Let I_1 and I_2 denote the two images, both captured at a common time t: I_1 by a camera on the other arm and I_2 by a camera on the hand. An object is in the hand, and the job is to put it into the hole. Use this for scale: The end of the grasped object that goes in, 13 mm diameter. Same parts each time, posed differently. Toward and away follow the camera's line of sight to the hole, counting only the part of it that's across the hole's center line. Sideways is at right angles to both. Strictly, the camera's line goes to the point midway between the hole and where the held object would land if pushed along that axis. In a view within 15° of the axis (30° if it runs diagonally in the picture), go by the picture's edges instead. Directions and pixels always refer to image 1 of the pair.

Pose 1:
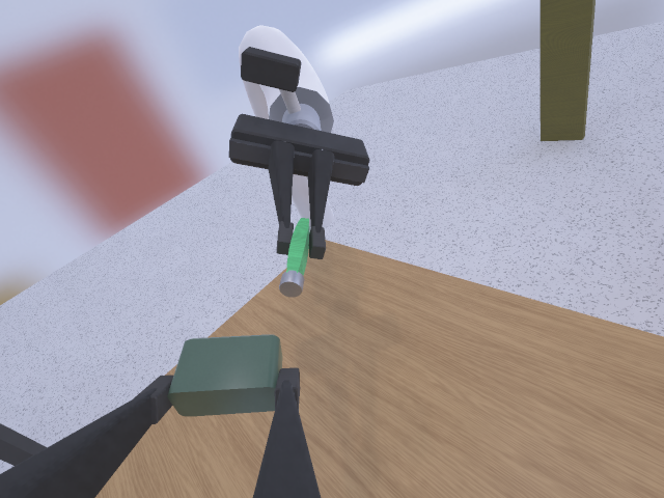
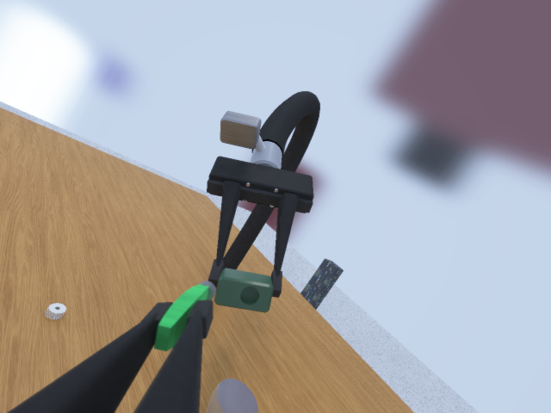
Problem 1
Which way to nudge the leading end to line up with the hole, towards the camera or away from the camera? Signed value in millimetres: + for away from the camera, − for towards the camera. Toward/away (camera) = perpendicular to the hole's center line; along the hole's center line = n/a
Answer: 15
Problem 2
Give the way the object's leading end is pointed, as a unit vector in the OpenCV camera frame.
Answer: [-0.07, 0.63, -0.77]

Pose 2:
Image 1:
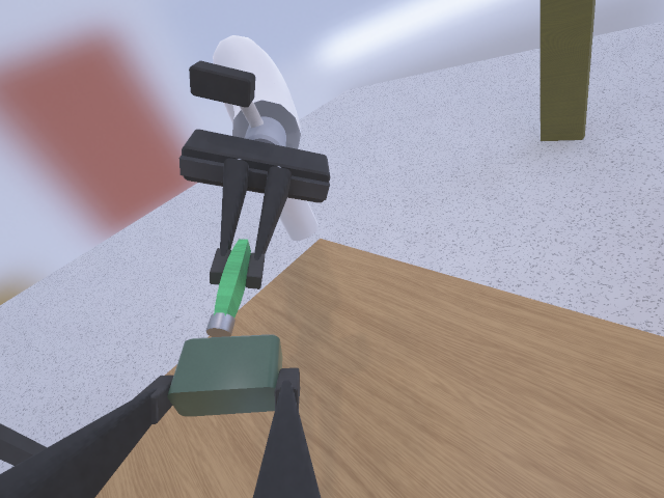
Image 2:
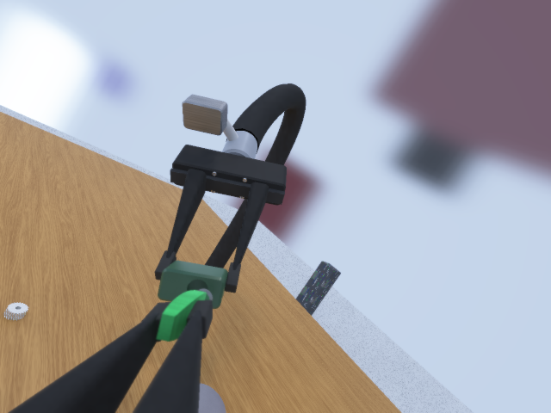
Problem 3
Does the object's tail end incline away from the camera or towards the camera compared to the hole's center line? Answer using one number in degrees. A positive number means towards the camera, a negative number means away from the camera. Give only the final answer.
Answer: 9
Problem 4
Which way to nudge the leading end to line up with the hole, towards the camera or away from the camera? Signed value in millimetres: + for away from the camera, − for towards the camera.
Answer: -3
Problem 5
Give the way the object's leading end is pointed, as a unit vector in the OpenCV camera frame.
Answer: [-0.04, 0.75, -0.66]

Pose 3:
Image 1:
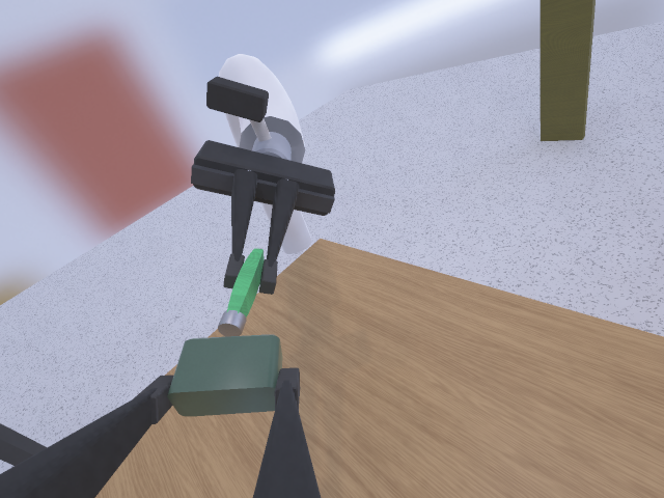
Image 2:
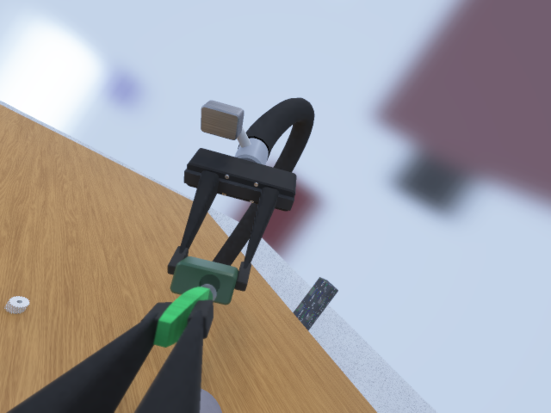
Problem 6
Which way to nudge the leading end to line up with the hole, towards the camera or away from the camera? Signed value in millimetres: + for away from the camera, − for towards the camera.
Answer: -3
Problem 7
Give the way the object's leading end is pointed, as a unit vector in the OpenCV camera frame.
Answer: [-0.08, 0.63, -0.78]

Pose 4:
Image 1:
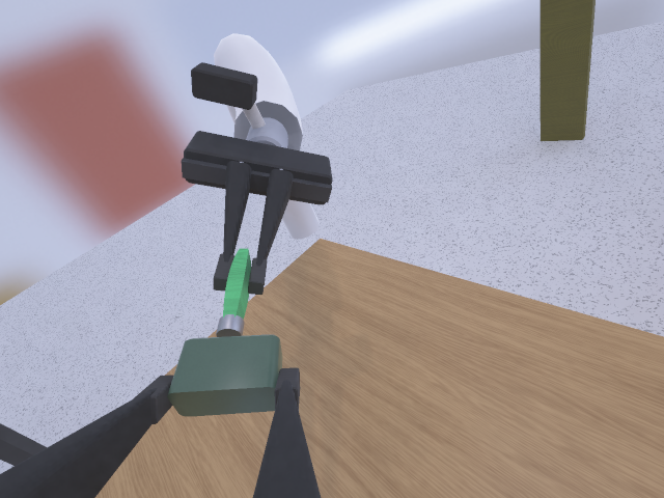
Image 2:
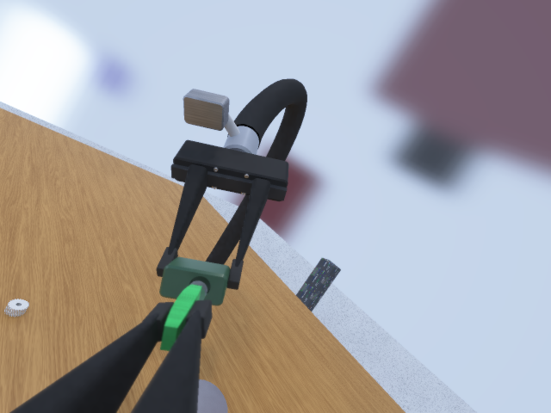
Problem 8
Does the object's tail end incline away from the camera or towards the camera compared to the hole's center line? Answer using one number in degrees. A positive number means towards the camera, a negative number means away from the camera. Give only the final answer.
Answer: 0
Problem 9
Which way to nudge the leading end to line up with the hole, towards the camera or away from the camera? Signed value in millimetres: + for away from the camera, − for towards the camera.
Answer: 0
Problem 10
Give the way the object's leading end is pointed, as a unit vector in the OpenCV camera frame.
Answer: [0.07, 0.65, -0.76]

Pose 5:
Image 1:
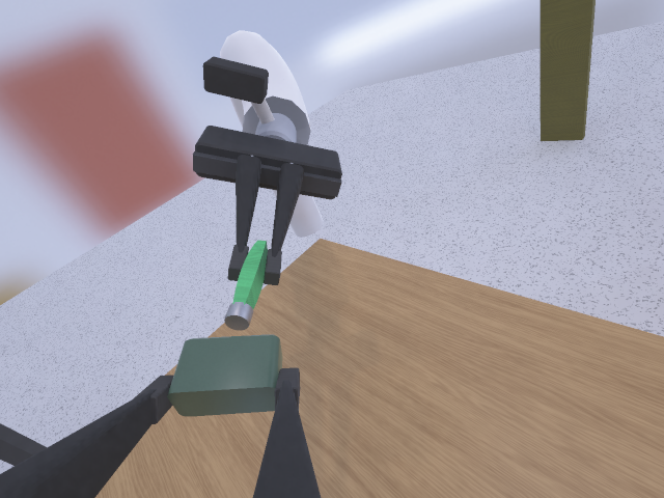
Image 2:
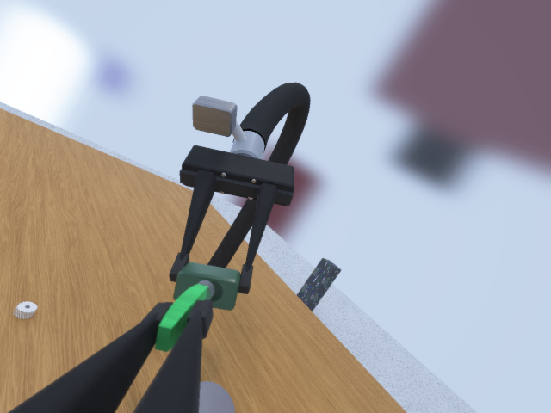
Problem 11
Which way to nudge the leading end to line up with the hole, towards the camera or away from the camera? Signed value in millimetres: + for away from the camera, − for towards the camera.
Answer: 6
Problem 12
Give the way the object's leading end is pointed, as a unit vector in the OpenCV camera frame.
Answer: [-0.05, 0.63, -0.78]

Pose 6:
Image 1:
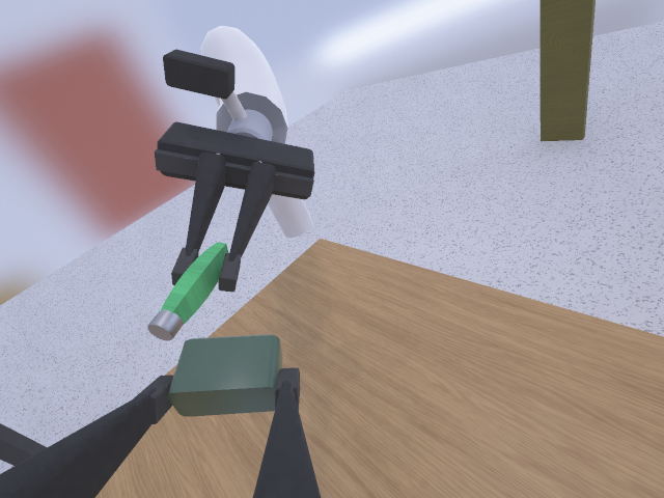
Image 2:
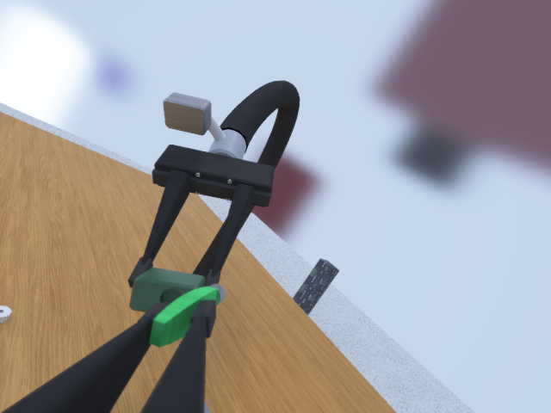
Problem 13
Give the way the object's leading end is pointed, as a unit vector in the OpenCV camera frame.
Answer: [-0.23, 0.63, -0.74]
